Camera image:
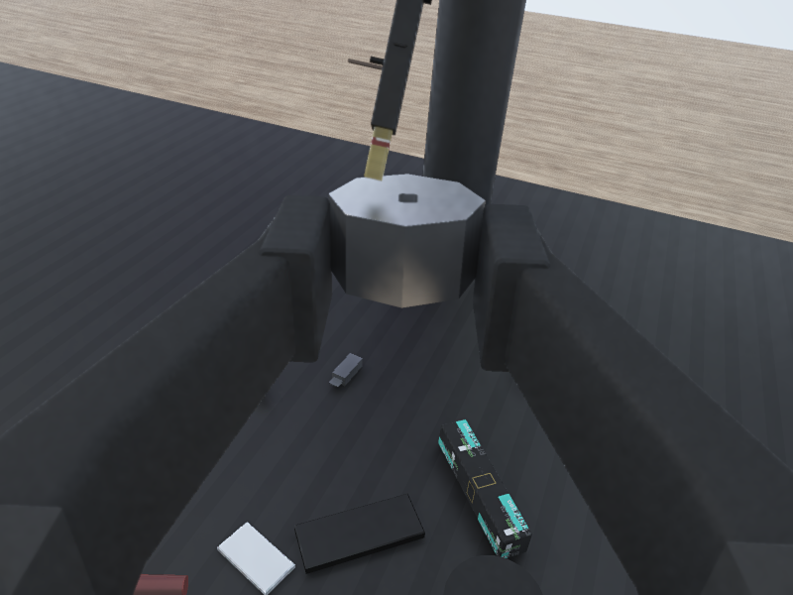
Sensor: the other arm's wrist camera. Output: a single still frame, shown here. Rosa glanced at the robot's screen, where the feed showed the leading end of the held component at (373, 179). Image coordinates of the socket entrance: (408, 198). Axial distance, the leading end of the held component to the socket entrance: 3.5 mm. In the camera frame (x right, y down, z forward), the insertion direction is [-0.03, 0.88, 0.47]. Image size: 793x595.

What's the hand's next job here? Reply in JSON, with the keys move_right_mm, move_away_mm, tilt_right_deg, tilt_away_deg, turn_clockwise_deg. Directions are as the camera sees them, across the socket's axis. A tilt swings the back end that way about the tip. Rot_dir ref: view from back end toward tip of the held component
{"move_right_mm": 6.8, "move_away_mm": -0.2, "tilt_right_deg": -10, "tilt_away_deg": -20, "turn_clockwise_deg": -1}
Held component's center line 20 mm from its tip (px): (395, 71)
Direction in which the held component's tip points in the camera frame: [-0.21, 0.97, 0.14]
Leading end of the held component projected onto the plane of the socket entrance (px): (372, 196)
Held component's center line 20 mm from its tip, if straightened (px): (375, 67)
